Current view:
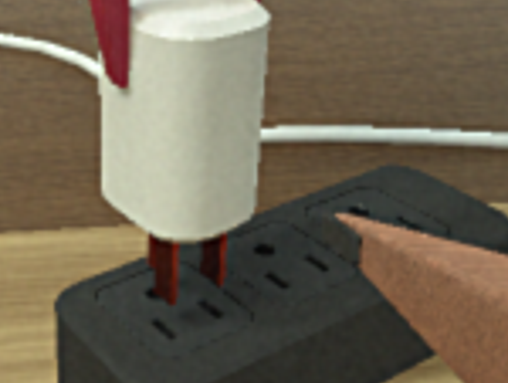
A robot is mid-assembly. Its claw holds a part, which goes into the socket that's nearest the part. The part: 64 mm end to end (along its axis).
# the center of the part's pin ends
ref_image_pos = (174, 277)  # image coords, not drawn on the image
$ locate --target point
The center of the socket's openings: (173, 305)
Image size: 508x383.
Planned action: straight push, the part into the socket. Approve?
Yes. It's lined up and straight, so push it straight in.

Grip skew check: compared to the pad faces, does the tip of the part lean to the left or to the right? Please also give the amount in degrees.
0°

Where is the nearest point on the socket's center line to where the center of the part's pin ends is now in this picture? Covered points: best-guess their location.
(174, 277)

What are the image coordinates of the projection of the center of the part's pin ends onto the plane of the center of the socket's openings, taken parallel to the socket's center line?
(173, 305)

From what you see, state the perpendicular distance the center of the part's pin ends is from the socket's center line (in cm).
0.01 cm
